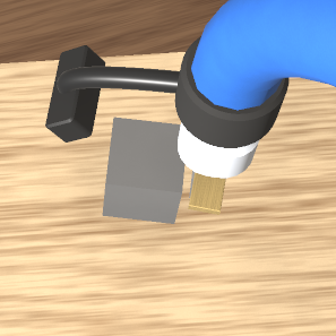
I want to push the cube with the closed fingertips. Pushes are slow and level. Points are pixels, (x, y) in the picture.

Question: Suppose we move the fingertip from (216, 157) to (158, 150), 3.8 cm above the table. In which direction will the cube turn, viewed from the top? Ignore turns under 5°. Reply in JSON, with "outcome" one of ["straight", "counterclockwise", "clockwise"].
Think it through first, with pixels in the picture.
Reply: In the picture, it goes mostly left.
The center of mass is at (144, 171). Projected to the push's height, it's at (145, 164).
The push's line passes above the center of mass.
Pushing left, above the center of mass, turns it counterclockwise.
Answer: {"outcome": "counterclockwise"}
